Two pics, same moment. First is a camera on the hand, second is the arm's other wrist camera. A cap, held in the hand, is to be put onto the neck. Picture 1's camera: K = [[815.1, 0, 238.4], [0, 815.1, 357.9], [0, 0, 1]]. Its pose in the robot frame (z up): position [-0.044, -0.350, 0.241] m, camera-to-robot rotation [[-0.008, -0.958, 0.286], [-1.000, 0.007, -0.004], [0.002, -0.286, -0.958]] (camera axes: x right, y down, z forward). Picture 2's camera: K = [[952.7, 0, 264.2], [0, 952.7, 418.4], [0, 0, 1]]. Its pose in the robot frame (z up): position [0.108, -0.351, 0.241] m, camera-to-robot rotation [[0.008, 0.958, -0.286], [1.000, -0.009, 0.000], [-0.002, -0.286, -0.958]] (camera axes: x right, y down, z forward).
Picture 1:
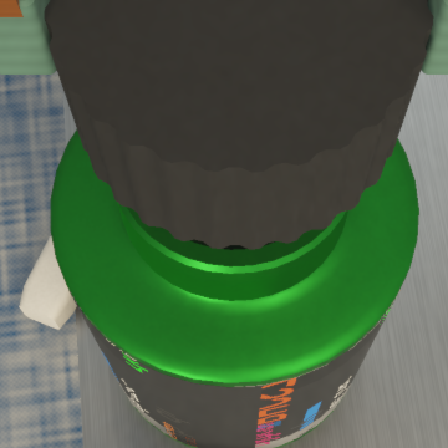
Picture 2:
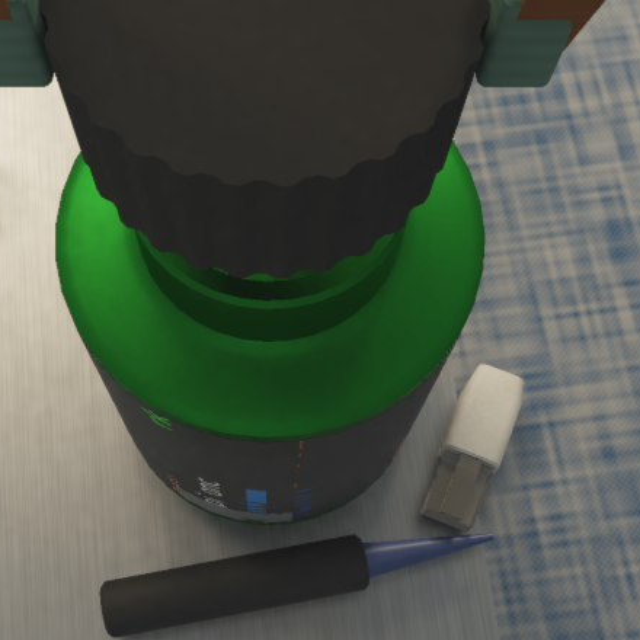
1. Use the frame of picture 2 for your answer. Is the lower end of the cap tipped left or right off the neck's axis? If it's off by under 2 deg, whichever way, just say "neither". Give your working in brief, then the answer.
Lower end at [264, 107]
10 mm back along its center line: [264, 59]
If it were straight, that would be at [264, 59]
The difference has a component of 0.2 px right
At about 8.03 px/mm, that's 0.2 / 8.03 = 0.0 mm
Its upper end leans asin(0.0 / 10) = 0° that way
Final answer: neither

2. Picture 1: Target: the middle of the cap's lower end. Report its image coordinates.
[238, 101]

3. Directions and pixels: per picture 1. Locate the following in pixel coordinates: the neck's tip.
[234, 155]

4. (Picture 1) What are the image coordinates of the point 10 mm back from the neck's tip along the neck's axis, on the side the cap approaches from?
[234, 123]

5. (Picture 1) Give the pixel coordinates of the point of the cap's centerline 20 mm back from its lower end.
[238, 13]

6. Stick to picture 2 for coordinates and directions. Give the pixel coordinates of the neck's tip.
[270, 171]

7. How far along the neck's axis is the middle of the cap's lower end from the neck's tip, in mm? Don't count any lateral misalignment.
16.2 mm

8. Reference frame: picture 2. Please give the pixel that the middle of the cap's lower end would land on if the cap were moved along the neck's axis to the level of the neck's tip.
[264, 171]

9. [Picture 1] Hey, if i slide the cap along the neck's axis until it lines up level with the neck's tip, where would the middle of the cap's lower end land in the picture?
[238, 155]

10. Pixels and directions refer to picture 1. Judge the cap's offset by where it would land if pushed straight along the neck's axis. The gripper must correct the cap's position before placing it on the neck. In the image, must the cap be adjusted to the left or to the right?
To the left
